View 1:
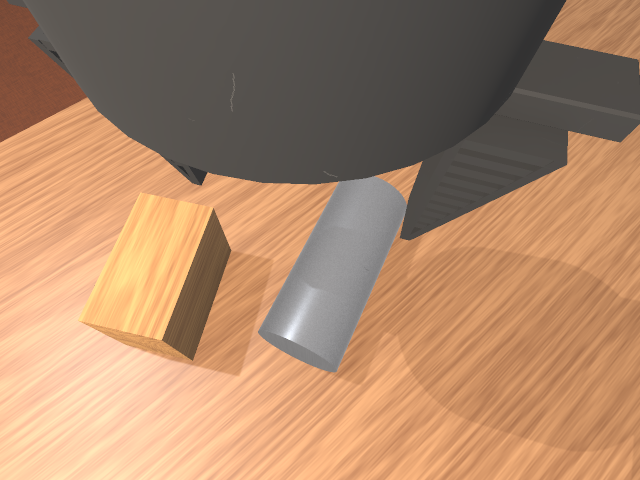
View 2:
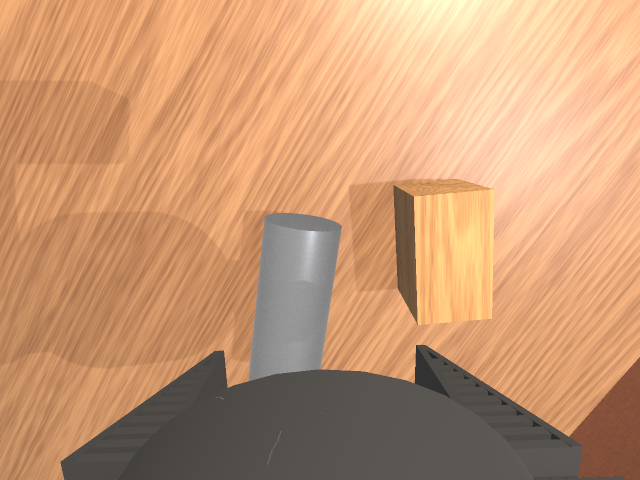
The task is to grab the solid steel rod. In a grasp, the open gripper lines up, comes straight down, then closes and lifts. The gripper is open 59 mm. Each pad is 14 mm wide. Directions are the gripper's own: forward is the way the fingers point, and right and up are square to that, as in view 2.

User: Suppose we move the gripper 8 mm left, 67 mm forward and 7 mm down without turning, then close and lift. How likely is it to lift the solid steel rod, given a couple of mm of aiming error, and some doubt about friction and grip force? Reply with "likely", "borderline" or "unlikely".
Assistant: borderline

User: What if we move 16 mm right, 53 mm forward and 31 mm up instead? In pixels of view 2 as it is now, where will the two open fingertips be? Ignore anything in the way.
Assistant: (286, 232) and (425, 228)

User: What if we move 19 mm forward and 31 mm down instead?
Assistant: (244, 414) and (400, 409)

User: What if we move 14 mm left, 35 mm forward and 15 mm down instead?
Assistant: (212, 354) and (358, 350)

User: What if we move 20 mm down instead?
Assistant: (231, 426) and (413, 420)

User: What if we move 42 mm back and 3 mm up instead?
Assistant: (180, 474) and (464, 465)

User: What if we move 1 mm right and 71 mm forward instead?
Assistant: (260, 287) and (382, 284)

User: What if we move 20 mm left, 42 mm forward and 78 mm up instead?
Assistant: (179, 117) and (340, 112)
